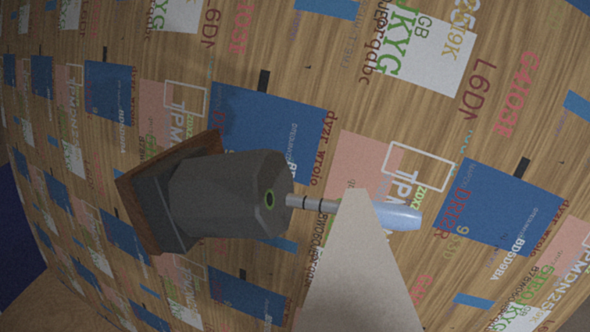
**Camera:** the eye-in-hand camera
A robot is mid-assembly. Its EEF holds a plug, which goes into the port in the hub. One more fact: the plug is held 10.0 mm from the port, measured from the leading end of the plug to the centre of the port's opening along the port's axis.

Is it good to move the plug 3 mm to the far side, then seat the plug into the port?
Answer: No. Swing the plug's tail end 10.6° toward the top of the picture, pivoting on its leading end. Then make that move, and slide it straight in.
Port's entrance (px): (269, 199)
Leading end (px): (286, 199)
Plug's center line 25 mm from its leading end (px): (339, 208)
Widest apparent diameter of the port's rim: 14 px
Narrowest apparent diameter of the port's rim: 7 px
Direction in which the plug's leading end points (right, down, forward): [-0.97, -0.15, 0.17]
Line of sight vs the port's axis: 62.0°
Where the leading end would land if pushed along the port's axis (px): (267, 200)
